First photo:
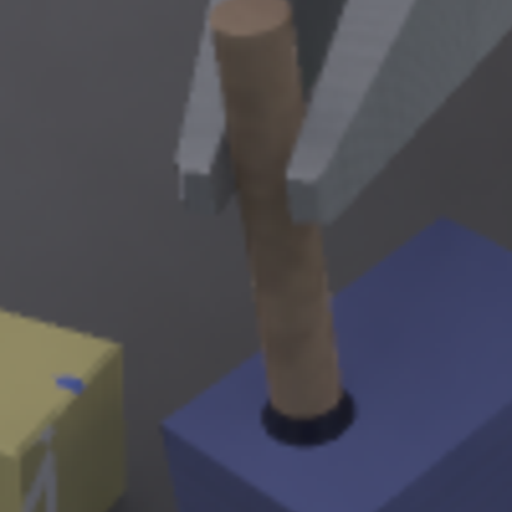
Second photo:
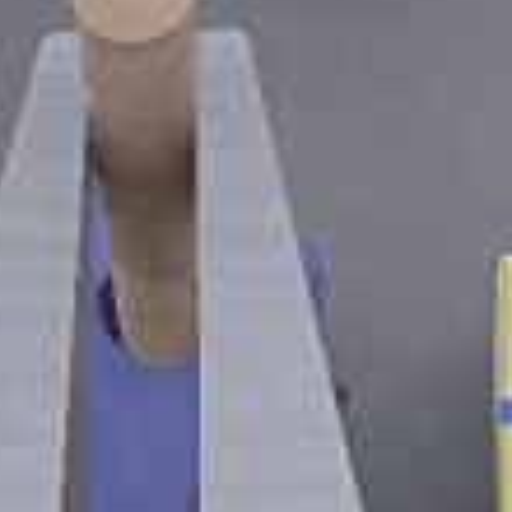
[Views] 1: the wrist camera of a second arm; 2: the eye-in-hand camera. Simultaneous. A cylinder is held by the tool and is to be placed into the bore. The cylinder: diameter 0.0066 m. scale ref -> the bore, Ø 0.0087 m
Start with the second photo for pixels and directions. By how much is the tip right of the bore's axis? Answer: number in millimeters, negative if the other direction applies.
0.5
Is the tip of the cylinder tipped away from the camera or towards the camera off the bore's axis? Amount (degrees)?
2 degrees away
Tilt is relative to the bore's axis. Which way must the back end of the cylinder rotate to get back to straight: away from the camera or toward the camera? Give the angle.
Away from the camera, 2°
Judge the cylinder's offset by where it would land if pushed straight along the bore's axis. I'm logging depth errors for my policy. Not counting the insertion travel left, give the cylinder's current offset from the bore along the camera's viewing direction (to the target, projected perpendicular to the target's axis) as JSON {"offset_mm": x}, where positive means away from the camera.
{"offset_mm": -2.2}
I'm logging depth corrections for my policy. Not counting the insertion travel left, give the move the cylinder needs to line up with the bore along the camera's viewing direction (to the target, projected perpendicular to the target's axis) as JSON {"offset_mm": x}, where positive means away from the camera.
{"offset_mm": 2.2}
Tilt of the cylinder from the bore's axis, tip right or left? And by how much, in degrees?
1 degree left
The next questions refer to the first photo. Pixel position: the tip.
[305, 393]
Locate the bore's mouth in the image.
[308, 413]
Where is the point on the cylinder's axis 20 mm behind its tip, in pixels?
[280, 217]
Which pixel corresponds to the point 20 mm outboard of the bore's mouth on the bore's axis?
[283, 243]
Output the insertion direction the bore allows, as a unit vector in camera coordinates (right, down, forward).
[0.12, 0.81, 0.58]
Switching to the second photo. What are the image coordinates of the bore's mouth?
[154, 300]
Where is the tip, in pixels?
[164, 323]
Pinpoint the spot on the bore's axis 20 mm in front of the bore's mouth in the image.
[135, 151]
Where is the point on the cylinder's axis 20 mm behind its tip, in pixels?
[150, 184]
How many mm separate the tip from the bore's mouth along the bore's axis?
0.4 mm
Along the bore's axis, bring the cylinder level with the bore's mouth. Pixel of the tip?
[164, 326]
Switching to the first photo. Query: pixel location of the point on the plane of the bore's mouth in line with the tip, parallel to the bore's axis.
[306, 396]
